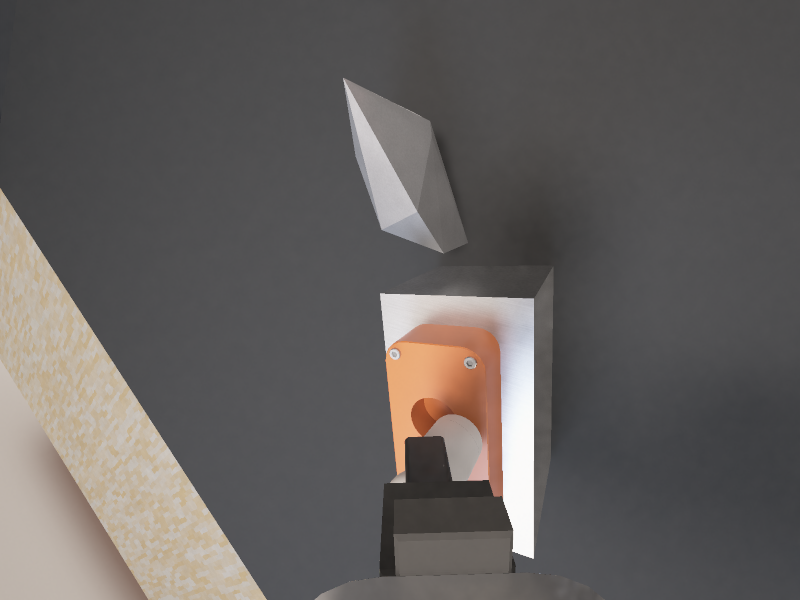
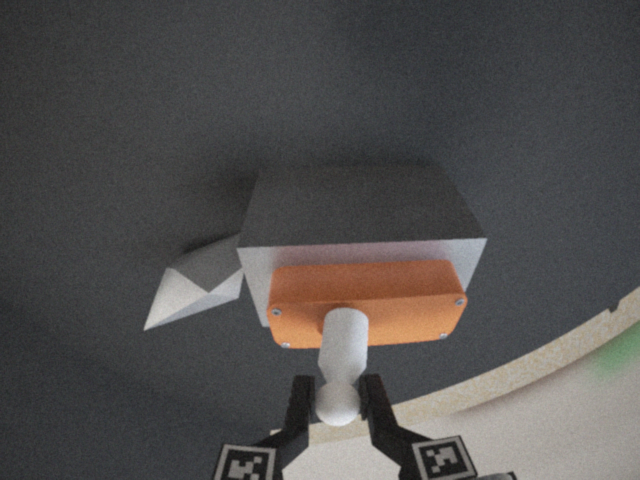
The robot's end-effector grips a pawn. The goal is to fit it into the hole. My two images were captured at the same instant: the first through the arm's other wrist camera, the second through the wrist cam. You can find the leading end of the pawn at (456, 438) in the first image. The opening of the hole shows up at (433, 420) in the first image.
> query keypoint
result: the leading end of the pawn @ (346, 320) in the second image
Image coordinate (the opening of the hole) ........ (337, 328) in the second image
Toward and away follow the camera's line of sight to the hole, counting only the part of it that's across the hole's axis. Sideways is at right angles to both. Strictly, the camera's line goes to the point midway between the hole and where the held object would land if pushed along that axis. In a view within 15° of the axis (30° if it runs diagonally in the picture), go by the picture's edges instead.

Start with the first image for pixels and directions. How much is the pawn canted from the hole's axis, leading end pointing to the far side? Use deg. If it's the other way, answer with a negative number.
8
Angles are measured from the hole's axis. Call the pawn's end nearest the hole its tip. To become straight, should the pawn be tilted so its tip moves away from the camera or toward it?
It should be tilted so its tip moves toward the camera.
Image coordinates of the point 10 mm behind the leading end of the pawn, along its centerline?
(448, 451)
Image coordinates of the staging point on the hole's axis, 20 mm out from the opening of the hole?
(412, 450)
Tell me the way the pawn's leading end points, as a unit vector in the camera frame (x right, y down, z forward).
[0.43, -0.11, 0.90]
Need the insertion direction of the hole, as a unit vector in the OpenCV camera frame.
[0.46, -0.25, 0.85]
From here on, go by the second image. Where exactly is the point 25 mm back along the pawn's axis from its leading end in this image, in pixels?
(341, 368)
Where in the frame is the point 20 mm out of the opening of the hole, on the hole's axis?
(338, 364)
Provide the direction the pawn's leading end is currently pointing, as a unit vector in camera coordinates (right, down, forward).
[0.14, -0.64, 0.75]
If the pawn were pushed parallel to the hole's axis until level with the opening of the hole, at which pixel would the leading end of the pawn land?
(346, 316)
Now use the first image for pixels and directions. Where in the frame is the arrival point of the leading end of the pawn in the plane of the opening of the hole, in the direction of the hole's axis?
(458, 435)
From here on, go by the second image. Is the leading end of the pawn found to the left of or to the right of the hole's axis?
Right
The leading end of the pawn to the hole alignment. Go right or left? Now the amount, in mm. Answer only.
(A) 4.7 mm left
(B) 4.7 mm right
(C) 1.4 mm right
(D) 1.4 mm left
A
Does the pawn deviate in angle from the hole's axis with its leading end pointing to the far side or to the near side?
Far side
